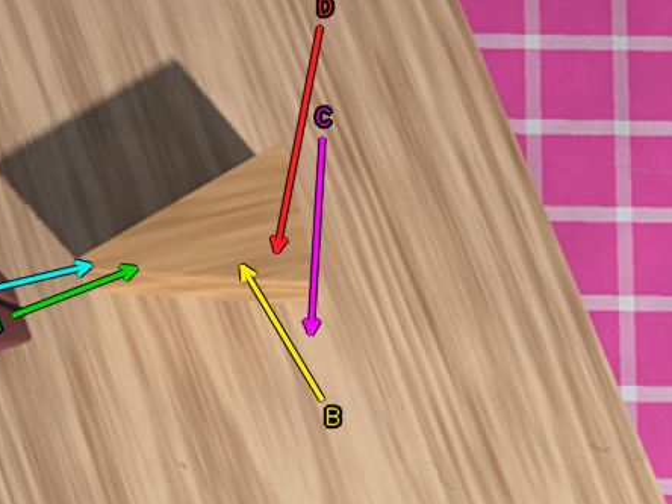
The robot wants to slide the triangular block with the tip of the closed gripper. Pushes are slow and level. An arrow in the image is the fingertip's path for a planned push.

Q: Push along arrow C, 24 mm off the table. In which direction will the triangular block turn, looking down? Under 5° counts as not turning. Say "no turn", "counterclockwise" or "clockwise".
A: clockwise
